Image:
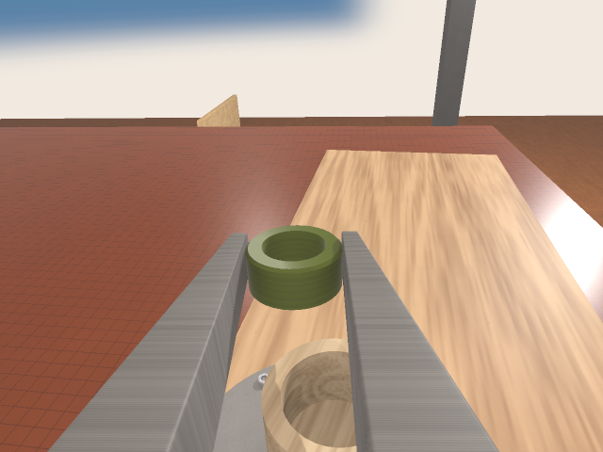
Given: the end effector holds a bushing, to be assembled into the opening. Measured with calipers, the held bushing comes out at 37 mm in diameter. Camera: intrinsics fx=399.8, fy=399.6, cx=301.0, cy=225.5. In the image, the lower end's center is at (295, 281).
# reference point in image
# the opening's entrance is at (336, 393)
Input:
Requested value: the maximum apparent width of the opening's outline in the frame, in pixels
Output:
114 px

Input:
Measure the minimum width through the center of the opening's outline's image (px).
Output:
96 px

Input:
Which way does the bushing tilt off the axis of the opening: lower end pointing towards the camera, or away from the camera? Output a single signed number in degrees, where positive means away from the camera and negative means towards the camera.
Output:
-3

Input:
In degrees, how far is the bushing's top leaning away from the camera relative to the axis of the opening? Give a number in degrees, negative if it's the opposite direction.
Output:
3

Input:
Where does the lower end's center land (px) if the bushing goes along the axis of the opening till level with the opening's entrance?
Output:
(297, 317)

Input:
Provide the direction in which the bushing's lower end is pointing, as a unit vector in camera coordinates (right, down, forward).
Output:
[0.03, 0.90, 0.43]

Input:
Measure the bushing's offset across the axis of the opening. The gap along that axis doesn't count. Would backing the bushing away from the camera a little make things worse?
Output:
Yes

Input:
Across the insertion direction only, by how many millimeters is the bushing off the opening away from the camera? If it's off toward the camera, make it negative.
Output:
+37.8 mm

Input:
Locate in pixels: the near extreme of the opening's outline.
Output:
(341, 447)

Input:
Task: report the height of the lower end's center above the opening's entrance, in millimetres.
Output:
18.7 mm

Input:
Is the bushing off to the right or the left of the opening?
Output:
It's off to the left.

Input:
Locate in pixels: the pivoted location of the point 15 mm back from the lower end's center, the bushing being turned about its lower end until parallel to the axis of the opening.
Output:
(293, 249)

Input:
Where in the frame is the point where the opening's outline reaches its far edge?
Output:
(333, 351)

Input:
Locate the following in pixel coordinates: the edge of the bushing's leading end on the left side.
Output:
(249, 282)
